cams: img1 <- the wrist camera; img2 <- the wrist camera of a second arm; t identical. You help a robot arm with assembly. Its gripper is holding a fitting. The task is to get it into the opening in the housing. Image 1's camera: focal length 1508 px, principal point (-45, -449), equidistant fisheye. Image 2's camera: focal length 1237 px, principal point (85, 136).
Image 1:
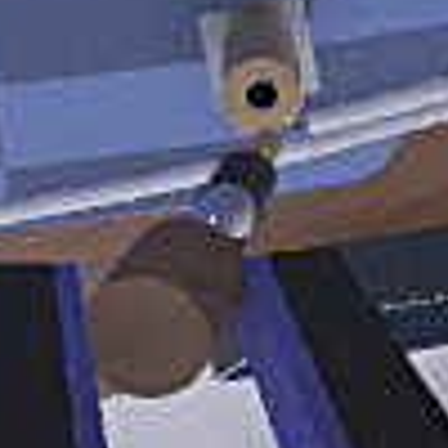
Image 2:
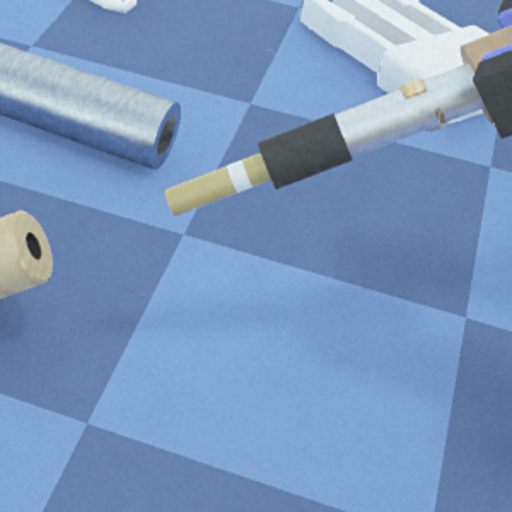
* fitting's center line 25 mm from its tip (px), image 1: (229, 206)
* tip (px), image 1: (268, 143)
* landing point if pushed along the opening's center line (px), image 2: (36, 253)
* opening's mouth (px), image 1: (261, 95)
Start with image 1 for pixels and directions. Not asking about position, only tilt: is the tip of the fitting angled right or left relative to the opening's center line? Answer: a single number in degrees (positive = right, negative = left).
10.8
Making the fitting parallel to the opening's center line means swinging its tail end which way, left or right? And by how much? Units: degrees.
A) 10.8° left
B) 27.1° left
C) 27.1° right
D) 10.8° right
D
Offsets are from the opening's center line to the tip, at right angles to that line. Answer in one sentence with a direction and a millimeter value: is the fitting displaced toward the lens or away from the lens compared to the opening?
It is displaced 1.1 mm toward the lens.
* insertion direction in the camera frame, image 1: [0.18, 0.04, 0.98]
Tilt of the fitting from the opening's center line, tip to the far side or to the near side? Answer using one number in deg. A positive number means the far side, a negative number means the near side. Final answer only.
4.0
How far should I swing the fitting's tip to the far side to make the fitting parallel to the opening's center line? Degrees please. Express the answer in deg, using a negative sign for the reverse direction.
-4.0
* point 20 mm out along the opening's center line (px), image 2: (148, 202)
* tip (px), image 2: (170, 203)
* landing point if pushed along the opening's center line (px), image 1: (264, 88)
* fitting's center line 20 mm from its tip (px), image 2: (299, 153)
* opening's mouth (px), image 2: (33, 246)
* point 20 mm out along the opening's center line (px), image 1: (264, 143)
